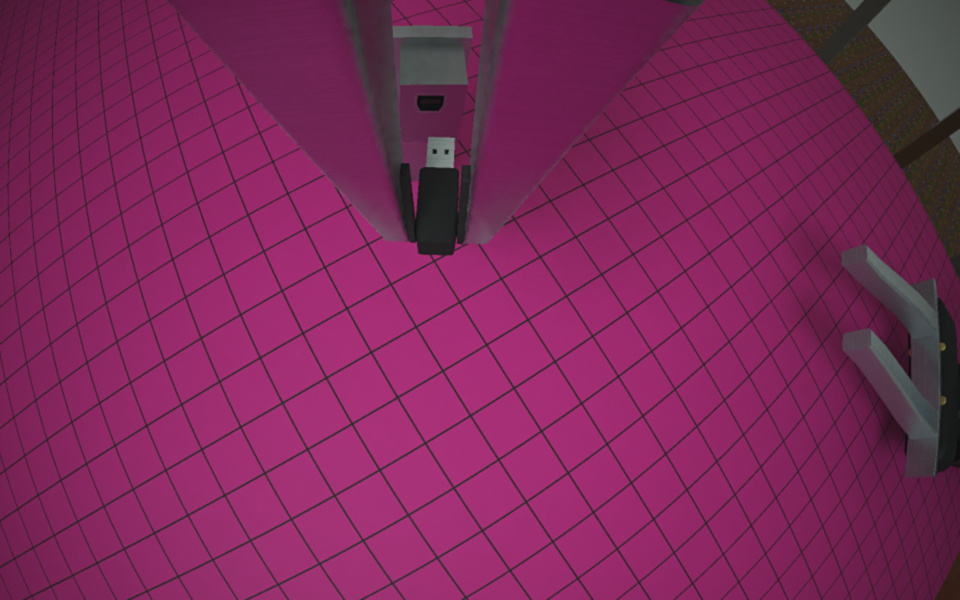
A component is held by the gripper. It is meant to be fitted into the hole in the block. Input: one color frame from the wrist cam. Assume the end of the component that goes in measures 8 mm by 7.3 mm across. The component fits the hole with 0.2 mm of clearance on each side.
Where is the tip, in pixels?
[441, 143]
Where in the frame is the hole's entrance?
[430, 103]
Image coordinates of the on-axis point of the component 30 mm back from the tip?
[436, 230]
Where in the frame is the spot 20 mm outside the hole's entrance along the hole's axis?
[433, 153]
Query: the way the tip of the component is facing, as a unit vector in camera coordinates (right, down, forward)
[0.01, -0.96, 0.29]
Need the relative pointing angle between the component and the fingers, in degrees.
90 deg
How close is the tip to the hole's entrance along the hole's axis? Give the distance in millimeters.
14.8 mm
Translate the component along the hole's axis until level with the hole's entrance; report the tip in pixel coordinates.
[439, 108]
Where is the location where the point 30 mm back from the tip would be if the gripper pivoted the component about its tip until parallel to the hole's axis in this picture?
[447, 230]
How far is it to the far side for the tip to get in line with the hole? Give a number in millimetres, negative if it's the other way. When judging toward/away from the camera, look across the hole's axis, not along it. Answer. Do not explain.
-2.7
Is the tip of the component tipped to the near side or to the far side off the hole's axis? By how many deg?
far side, 1 deg
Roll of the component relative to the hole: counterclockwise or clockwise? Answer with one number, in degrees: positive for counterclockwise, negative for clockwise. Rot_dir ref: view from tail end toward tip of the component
4
